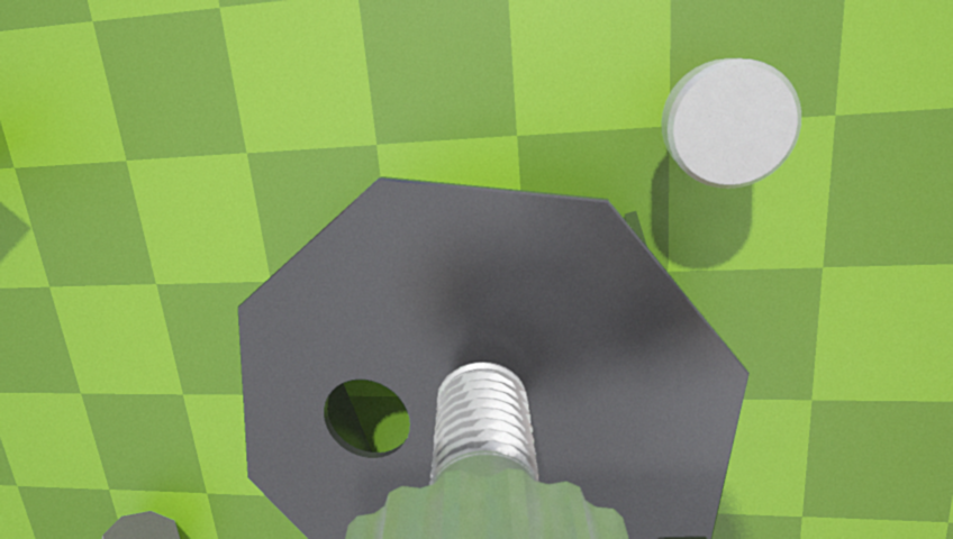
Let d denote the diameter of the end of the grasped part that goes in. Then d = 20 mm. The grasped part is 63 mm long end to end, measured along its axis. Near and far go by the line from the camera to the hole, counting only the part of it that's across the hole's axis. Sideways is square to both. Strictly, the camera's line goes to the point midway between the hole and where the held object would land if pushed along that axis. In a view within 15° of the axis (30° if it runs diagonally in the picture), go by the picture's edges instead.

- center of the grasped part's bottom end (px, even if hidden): (482, 398)
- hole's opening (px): (366, 419)
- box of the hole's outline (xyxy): [323, 379, 409, 458]
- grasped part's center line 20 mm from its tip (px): (483, 460)
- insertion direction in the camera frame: [0.16, -0.31, 0.94]
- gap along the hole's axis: 5.5 mm
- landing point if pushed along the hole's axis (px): (486, 386)
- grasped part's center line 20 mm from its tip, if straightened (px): (465, 451)
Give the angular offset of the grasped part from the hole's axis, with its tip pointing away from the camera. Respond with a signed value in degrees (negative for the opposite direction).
-1
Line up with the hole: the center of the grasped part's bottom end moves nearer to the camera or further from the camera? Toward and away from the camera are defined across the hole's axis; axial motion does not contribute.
further
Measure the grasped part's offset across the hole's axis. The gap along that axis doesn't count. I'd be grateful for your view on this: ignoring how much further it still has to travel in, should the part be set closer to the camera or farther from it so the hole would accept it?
farther
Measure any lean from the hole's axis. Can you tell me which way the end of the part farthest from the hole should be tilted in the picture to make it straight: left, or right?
Left
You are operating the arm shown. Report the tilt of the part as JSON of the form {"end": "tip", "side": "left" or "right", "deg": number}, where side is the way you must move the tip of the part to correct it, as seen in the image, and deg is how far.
{"end": "tip", "side": "right", "deg": 11}
